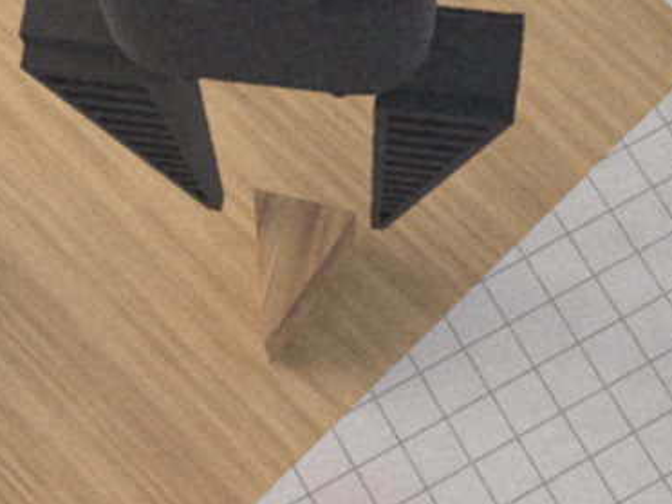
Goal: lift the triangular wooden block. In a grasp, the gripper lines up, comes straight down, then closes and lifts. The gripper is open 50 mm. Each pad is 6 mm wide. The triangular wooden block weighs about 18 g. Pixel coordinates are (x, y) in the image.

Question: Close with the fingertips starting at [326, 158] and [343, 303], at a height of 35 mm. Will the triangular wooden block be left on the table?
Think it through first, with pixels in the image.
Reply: Way in: clear.
Between the pads: nothing. They close 2 mm short of it.
Answer: Yes.
